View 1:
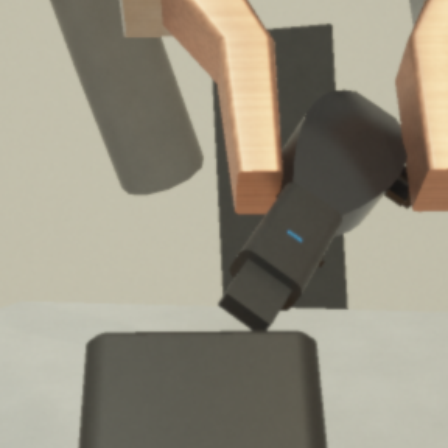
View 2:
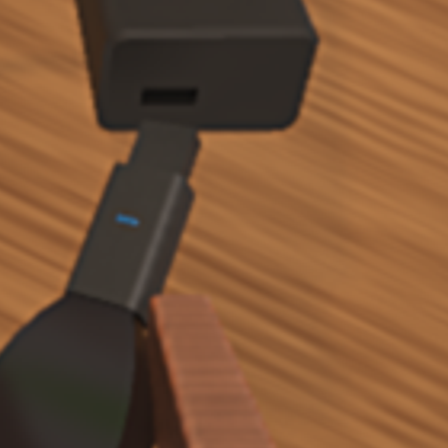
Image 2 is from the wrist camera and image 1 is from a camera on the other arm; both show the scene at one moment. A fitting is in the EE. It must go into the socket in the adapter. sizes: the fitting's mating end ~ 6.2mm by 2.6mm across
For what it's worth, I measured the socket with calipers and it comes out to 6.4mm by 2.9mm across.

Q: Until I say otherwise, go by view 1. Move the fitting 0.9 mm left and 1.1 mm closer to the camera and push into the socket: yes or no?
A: No. That move goes the wrong way. Tilt the fitting's rear end 24.7° left and 20.0° closer to the camera, pivoting on its tip. Roll it 22.2° clockwise, as seen from its rear end. Shift the fitting 0.9 mm left and 1.1 mm farther from the camera. Then slide it straight in.
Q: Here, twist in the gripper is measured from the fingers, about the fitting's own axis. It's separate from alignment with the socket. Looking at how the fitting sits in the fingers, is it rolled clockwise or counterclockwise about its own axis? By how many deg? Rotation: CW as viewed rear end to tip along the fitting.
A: counterclockwise, 26.6°
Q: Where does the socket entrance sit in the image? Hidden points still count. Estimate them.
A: [237, 372]
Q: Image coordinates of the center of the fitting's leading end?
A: [243, 314]
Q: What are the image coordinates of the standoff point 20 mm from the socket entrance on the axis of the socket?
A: [231, 218]
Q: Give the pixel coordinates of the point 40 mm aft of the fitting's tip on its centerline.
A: [352, 141]
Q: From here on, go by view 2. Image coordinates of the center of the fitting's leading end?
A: [172, 130]
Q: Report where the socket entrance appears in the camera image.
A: [169, 96]
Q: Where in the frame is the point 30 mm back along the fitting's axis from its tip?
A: [75, 391]
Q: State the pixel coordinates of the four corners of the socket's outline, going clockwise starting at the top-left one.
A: [142, 88], [198, 87], [195, 105], [139, 105]
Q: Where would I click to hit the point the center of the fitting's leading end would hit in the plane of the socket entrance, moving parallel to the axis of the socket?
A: [162, 89]
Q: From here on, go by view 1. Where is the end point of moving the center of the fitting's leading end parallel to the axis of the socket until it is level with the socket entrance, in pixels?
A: [246, 367]
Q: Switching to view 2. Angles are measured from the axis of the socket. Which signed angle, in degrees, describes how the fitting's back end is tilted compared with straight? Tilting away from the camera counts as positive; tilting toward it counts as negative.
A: +10.6°
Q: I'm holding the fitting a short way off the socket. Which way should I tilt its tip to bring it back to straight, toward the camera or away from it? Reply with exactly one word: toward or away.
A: away
